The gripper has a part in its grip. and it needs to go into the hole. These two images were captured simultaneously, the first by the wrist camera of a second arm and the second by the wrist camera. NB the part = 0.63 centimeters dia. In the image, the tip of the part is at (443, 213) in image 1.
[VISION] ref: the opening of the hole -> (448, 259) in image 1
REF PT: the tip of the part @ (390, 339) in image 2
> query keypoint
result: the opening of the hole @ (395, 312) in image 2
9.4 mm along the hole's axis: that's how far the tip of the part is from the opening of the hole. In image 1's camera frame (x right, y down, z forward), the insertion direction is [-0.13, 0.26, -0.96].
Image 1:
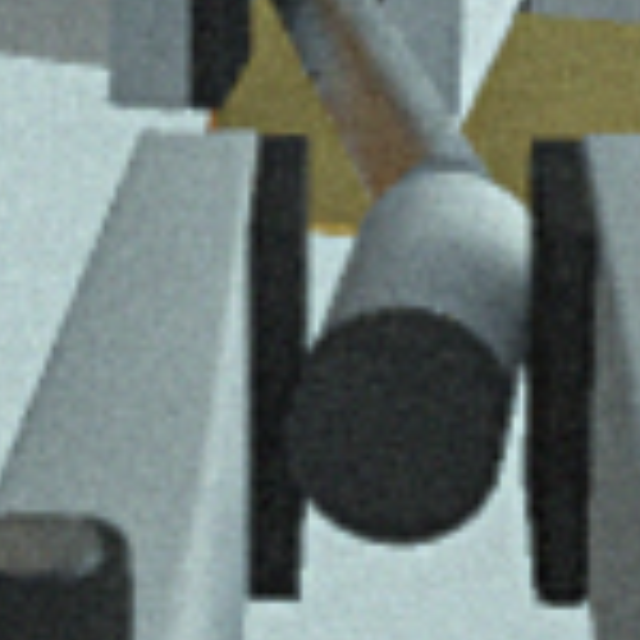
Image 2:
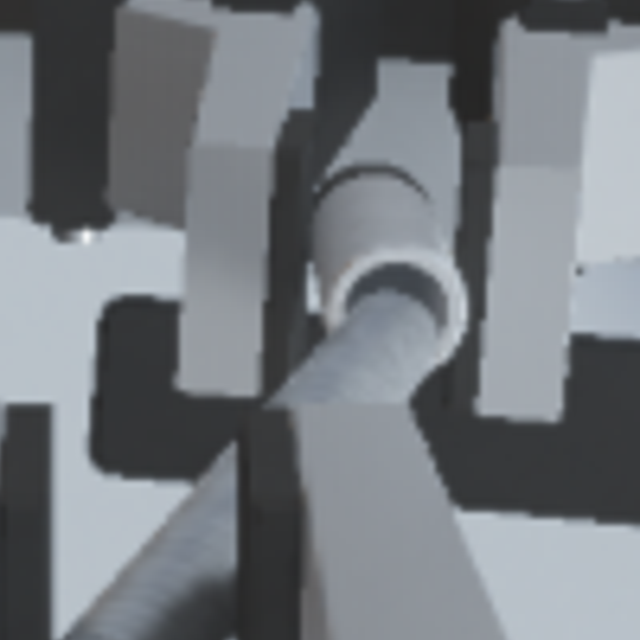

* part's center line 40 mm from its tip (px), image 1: (336, 27)
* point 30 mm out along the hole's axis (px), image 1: (498, 89)
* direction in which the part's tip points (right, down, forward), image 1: [0.14, 0.24, -0.96]
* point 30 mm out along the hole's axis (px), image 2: (438, 454)
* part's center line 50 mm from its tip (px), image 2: (194, 583)
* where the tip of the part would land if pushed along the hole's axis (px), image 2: (379, 299)
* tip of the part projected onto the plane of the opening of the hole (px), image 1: (425, 273)

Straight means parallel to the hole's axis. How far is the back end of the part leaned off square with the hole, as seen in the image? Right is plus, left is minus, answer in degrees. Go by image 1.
-15°

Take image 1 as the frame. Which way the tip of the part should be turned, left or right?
It should be turned to the left.

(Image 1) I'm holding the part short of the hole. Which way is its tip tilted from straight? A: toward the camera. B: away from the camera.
A

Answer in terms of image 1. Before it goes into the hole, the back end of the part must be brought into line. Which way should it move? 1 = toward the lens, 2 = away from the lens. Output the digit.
1
